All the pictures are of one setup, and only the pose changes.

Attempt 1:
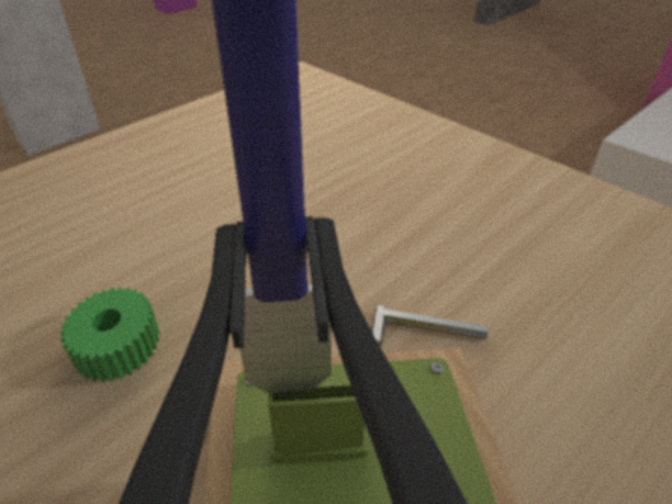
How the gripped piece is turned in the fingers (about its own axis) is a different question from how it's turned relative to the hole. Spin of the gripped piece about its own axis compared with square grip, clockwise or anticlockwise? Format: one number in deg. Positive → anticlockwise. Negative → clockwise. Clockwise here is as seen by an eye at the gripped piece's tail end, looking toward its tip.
0
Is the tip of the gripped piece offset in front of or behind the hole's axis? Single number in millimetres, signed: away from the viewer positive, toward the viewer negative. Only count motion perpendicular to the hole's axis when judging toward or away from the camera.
2
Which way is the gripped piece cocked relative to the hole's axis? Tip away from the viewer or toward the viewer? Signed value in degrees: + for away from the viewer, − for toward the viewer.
0
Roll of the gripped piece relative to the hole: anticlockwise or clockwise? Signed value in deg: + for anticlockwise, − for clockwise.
1
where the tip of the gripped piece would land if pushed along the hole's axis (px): (289, 389)
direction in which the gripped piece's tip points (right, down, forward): [0.06, 0.80, 0.60]
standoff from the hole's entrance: 0 mm

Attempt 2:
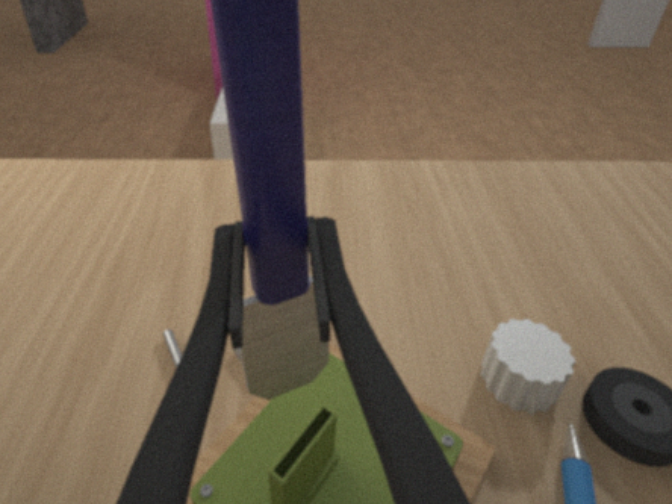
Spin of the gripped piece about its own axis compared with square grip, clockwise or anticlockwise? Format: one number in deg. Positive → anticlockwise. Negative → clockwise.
20
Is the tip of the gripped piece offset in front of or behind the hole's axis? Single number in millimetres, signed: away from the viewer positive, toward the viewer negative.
4
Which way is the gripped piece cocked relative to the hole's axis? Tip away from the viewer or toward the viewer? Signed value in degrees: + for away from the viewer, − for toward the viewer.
0
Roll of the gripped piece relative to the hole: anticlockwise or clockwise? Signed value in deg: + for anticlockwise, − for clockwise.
-28
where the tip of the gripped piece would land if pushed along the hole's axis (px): (291, 430)
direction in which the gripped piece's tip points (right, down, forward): [0.06, 0.80, 0.60]
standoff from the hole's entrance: 25 mm

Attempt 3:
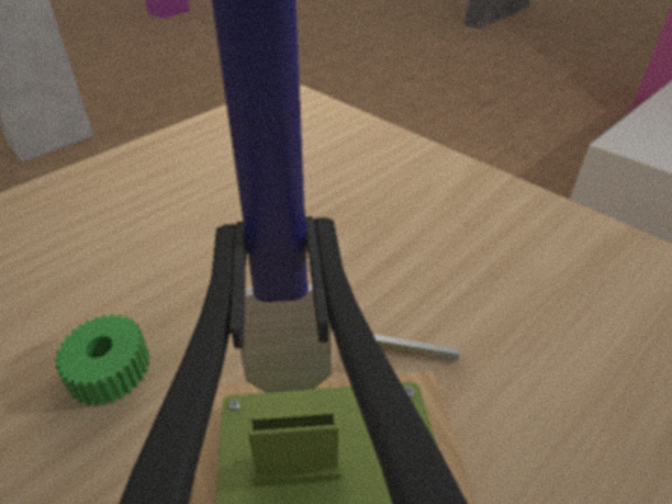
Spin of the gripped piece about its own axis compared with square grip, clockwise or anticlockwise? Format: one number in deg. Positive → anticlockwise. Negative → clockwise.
0
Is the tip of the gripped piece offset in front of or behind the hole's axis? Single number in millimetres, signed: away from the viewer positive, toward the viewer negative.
0
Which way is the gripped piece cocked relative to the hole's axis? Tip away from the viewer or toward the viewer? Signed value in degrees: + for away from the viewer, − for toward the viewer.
0
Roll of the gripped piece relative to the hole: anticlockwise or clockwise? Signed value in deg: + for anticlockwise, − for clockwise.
0
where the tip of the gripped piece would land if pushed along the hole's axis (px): (292, 422)
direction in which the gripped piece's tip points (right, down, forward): [0.06, 0.80, 0.60]
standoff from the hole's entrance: 19 mm

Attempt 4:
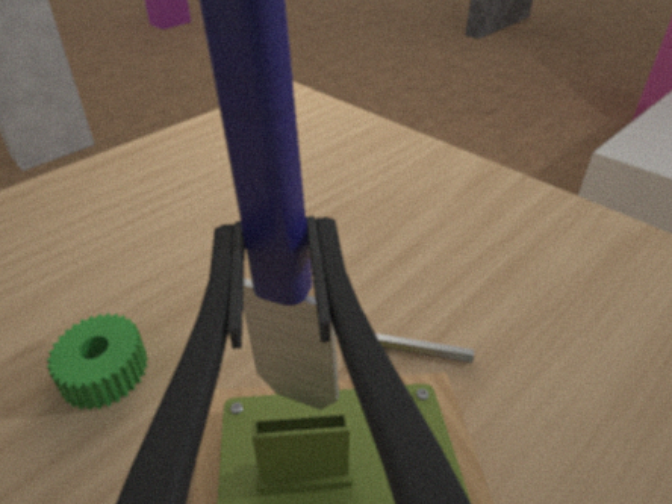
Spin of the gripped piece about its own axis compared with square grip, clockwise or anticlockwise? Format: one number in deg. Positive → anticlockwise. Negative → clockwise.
-28
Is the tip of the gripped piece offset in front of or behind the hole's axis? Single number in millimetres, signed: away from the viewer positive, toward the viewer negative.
3
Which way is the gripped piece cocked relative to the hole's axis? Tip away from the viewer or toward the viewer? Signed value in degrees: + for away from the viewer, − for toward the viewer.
-2
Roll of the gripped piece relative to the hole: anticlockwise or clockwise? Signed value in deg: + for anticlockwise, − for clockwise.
-28
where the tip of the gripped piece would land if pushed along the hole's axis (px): (300, 416)
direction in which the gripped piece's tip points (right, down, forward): [0.10, 0.83, 0.55]
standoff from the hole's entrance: 9 mm

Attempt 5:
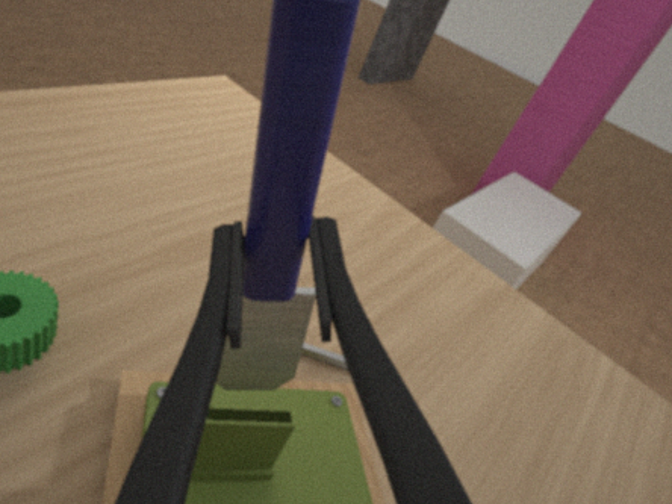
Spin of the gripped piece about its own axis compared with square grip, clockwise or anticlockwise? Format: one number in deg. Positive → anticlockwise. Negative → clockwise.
2
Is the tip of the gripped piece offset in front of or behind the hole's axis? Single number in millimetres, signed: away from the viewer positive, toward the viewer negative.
1
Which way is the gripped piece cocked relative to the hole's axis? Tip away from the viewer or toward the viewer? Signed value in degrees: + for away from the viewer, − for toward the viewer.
5
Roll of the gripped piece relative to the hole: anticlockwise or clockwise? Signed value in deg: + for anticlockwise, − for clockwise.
-3
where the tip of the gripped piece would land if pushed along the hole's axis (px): (241, 408)
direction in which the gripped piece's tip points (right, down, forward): [-0.14, 0.79, 0.59]
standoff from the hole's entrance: 11 mm

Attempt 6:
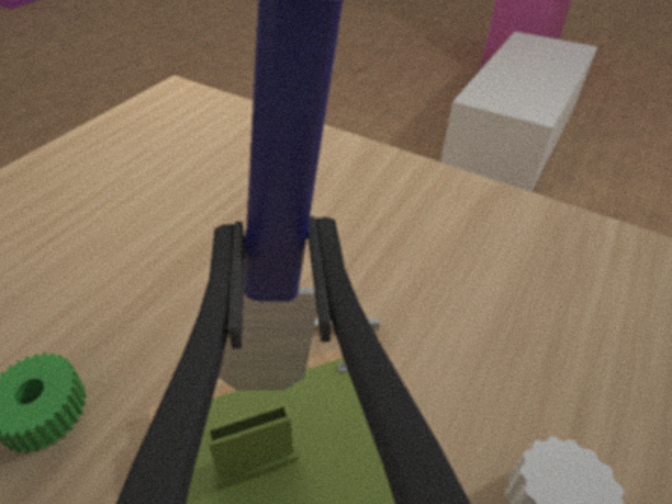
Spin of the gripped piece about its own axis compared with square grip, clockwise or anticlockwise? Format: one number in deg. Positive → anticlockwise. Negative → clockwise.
0
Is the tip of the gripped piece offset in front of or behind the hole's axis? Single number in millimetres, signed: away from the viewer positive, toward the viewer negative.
-5
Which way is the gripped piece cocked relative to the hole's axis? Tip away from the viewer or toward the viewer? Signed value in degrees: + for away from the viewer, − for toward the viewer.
-2
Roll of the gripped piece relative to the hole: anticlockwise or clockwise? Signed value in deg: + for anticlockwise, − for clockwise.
-15
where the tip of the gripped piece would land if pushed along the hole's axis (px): (266, 433)
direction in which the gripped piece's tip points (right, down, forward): [-0.09, 0.80, 0.60]
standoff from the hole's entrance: 30 mm

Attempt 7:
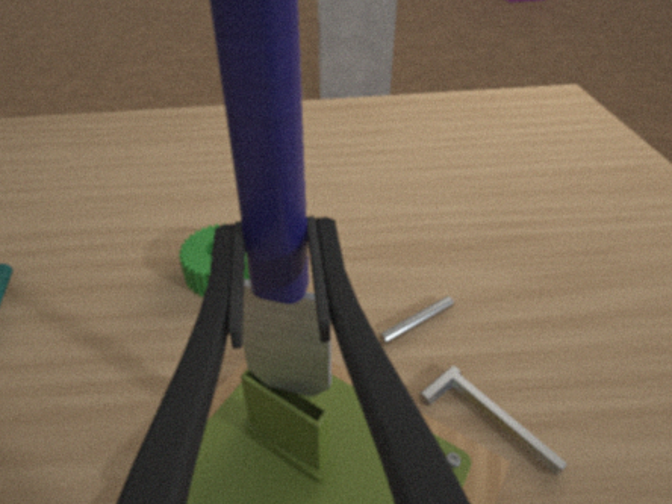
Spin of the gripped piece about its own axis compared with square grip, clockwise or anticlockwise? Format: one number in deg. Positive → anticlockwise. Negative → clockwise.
-21
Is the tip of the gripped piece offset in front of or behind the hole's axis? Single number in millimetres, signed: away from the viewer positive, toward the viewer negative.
1
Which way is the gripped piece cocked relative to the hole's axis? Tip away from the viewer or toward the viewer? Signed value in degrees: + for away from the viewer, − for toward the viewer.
0
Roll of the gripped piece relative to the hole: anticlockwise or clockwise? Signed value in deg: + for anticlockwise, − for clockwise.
18
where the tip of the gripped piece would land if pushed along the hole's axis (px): (289, 389)
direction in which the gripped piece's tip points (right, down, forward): [0.06, 0.80, 0.60]
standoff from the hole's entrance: 0 mm

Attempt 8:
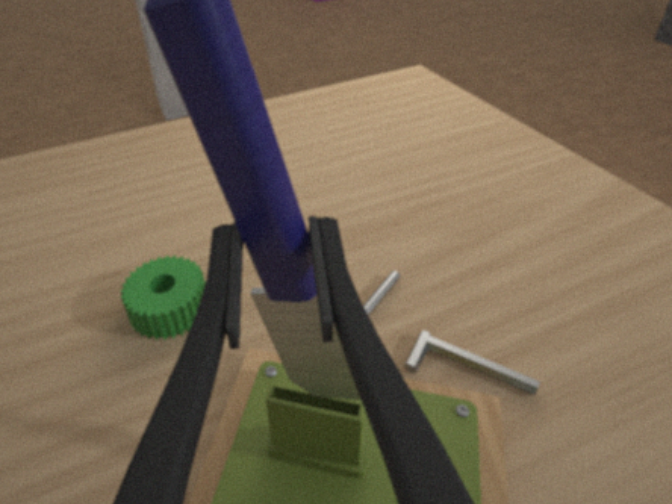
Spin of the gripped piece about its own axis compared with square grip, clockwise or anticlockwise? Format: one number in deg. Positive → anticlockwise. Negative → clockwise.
-20
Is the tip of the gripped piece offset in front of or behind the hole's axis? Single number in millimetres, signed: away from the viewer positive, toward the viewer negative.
-1
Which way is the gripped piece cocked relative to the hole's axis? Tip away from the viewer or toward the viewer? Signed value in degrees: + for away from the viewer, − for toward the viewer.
-3
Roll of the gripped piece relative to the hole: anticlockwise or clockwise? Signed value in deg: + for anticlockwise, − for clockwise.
-1
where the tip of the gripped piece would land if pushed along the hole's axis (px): (337, 403)
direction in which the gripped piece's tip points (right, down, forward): [0.28, 0.81, 0.52]
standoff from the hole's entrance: 4 mm
